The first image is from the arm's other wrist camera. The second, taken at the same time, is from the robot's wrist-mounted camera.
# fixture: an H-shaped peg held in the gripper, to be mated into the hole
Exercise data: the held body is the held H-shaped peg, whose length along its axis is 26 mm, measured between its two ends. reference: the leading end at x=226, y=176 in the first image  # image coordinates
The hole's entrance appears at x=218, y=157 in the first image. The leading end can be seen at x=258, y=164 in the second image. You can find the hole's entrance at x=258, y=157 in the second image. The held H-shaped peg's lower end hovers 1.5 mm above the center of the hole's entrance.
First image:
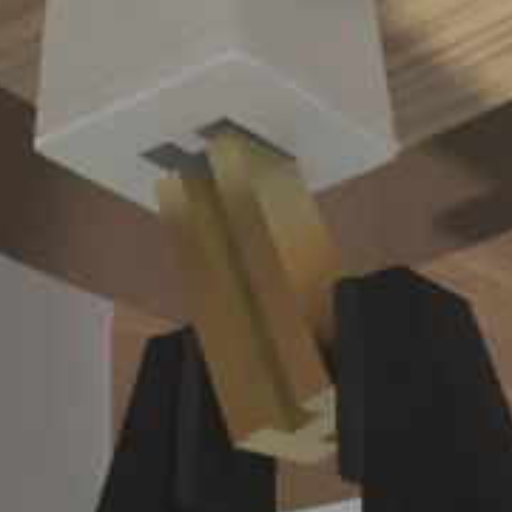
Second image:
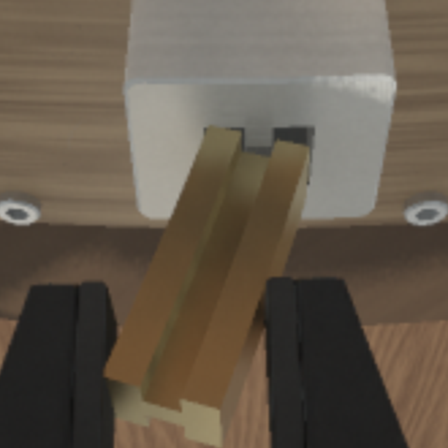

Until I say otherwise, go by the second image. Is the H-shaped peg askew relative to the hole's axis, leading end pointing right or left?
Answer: right
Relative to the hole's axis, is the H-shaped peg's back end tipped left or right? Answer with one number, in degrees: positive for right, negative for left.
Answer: -17
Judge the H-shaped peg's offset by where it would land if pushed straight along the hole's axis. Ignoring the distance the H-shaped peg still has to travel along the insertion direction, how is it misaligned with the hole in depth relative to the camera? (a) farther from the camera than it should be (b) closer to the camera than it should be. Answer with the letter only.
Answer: b
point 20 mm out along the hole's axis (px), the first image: x=228, y=373
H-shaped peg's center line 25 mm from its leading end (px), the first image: x=319, y=421
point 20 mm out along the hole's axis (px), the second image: x=260, y=353
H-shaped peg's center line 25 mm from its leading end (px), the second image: x=165, y=408
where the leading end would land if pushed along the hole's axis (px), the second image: x=258, y=151
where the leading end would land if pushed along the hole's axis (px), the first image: x=226, y=161
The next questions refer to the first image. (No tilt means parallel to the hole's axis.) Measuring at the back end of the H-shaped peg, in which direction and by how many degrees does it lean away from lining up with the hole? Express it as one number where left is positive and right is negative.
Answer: -13°
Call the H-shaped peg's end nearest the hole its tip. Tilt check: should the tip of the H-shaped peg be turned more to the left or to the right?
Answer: right
